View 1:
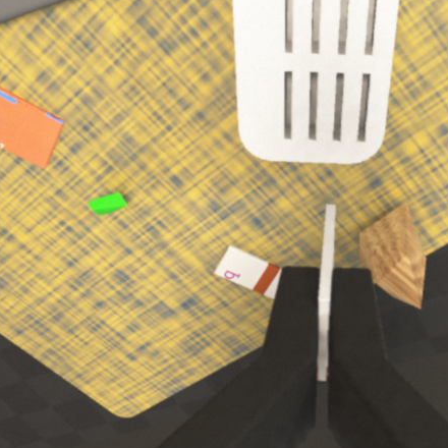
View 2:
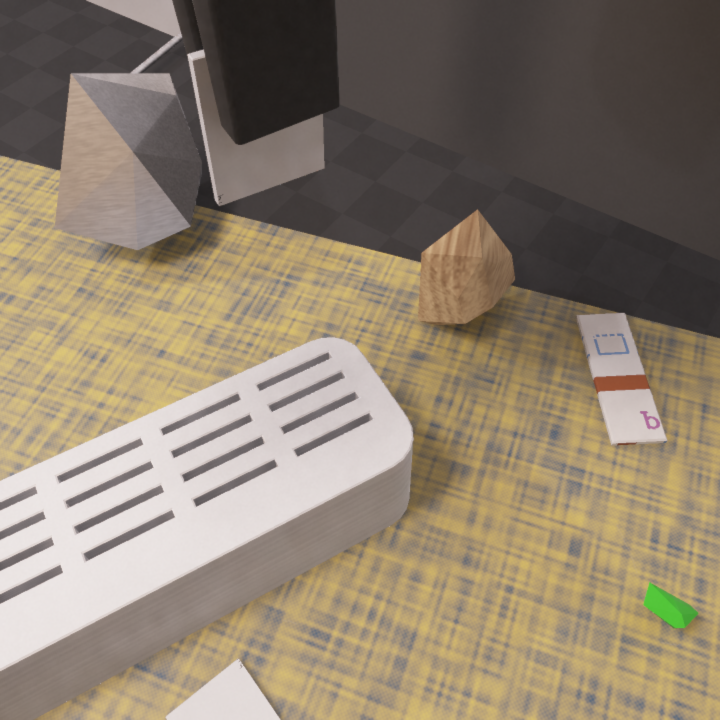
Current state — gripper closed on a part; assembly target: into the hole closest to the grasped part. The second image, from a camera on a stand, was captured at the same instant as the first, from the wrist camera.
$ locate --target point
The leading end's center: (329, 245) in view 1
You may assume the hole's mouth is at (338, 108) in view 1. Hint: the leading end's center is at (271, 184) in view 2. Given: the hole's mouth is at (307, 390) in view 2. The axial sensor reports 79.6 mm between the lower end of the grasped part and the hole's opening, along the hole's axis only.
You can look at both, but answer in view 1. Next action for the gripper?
Swing the part's rear end 2 degrees towards the camera, pivoting on its leading end. Move the part 1.1 mm right and 1.4 mm away from the camera. Then guide it straight in.
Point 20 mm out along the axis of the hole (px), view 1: (337, 136)
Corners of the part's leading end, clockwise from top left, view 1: (326, 203), (335, 204), (332, 282), (324, 282)
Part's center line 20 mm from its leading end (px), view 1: (325, 302)
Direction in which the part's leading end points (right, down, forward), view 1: [0.10, -0.65, 0.75]
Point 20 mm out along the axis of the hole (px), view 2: (301, 350)
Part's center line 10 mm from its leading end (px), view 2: (266, 144)
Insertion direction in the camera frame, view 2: [0.03, 0.59, 0.81]
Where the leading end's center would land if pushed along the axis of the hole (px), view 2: (304, 395)
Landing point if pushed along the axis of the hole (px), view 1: (335, 104)
